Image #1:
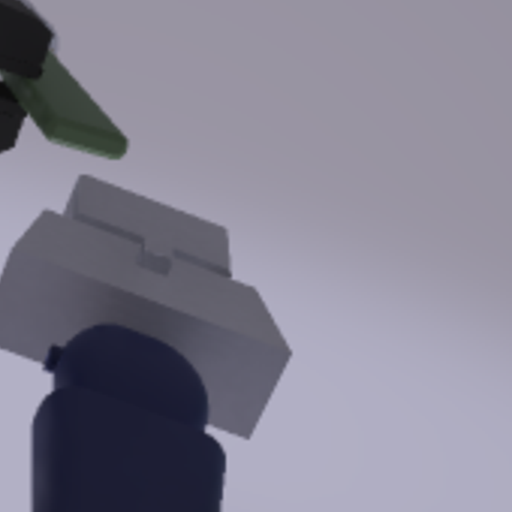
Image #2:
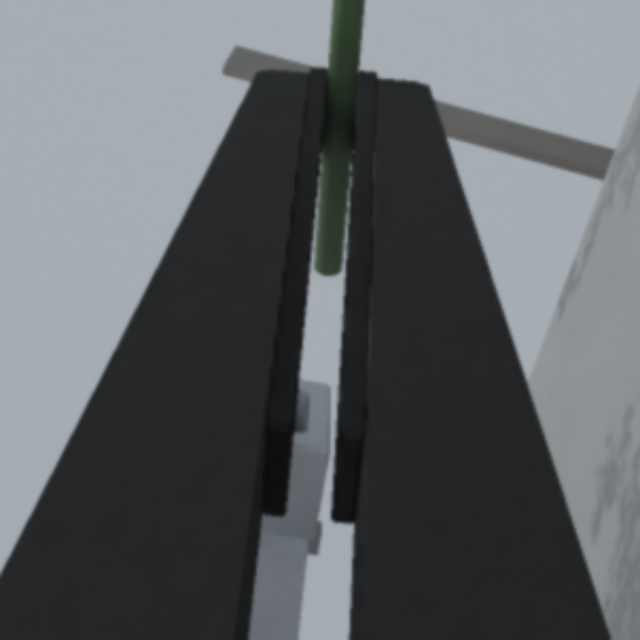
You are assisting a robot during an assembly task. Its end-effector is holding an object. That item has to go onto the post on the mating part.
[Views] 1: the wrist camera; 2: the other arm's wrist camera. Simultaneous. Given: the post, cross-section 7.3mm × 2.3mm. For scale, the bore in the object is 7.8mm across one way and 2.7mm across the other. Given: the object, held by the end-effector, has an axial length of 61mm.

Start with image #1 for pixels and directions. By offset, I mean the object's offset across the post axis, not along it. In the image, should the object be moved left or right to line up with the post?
Right
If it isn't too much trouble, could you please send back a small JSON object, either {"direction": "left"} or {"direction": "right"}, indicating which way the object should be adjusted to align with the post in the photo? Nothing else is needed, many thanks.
{"direction": "right"}
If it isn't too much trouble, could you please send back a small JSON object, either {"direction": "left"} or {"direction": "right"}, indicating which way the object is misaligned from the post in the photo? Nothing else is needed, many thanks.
{"direction": "left"}
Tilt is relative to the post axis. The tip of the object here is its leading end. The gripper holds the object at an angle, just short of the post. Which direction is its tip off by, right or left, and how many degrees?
Right, 17 degrees
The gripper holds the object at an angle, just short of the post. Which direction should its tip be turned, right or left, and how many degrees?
Left, 17 degrees
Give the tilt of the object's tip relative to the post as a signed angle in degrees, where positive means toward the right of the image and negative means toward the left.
+17°
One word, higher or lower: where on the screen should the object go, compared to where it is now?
higher
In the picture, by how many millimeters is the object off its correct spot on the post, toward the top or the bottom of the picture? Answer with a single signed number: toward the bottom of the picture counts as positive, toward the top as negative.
+1.9 mm
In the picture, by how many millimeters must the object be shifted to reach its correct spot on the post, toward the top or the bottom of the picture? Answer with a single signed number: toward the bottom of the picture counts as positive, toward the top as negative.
-1.9 mm
